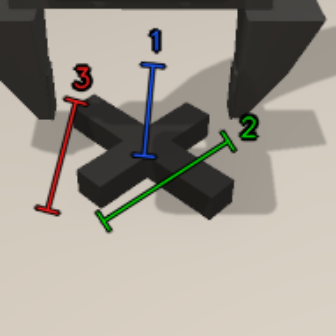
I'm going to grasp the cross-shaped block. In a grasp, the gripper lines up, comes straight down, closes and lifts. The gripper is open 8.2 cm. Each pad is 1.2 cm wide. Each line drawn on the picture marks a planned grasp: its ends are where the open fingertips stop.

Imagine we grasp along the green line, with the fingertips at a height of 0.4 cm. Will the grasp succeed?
Yes
